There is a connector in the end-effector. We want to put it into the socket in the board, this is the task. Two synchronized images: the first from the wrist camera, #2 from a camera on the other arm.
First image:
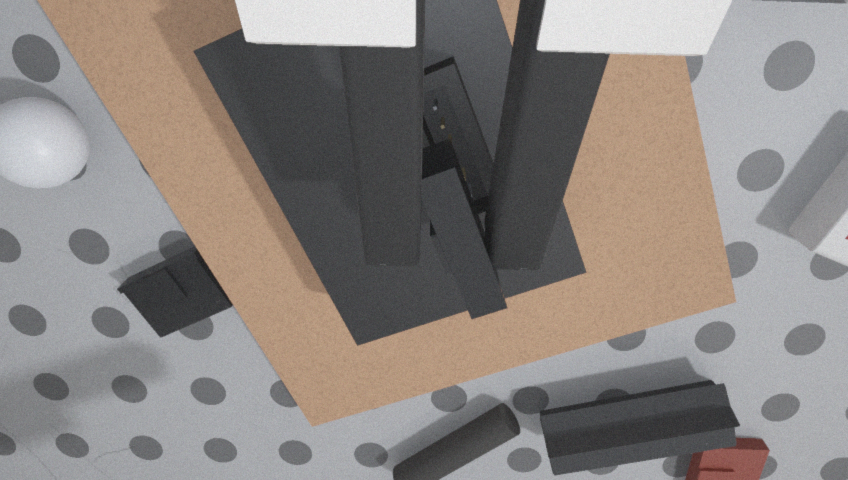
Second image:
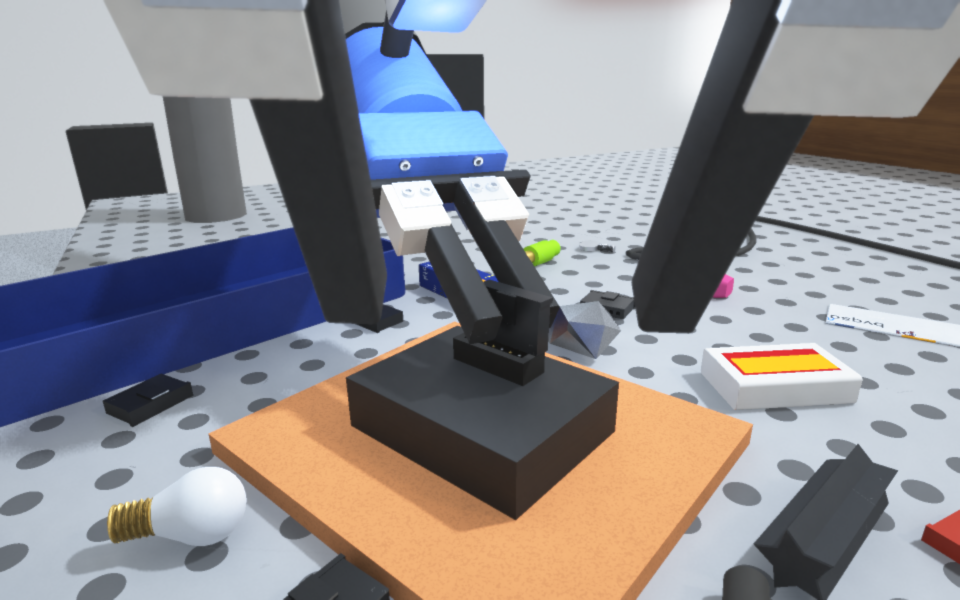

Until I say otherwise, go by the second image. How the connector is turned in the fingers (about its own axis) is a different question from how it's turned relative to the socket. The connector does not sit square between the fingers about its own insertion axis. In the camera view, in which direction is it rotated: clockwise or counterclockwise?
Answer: Counterclockwise

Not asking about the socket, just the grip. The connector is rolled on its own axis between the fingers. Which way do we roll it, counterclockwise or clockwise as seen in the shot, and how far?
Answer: Clockwise, 22°

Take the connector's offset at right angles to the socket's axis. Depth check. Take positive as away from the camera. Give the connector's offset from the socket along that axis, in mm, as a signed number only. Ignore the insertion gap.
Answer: -7.6

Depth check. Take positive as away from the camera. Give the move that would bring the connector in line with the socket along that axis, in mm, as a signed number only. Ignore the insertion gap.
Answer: +7.6

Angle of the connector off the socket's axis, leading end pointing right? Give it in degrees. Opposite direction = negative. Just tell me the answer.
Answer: -1

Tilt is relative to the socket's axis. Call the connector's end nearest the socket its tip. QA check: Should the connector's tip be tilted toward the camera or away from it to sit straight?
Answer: The tip should be tilted 2° away from the camera.

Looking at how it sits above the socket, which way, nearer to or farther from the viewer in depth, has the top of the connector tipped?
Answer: Away from the viewer

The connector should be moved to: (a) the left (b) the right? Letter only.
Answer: a

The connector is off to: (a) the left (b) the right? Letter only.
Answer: b

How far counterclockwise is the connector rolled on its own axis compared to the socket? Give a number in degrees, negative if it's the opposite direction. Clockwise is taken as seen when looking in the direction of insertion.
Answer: -1
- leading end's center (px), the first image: (457, 204)
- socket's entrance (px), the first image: (453, 156)
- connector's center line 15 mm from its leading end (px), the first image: (461, 234)
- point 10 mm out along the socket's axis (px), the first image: (453, 172)
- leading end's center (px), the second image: (511, 343)
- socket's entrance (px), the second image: (497, 344)
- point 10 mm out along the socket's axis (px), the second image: (497, 320)
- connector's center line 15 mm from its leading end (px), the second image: (513, 306)
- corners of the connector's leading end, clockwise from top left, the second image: (478, 335), (489, 330), (547, 351), (536, 357)
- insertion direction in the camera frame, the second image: [0.01, 0.93, 0.37]
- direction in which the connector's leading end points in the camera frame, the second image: [-0.01, 0.94, 0.34]
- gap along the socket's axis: 4.0 mm
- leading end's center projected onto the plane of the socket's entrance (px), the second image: (511, 352)
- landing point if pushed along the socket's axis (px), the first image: (457, 196)

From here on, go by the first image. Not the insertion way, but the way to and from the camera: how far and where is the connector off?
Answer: 9.3 mm too far from the camera
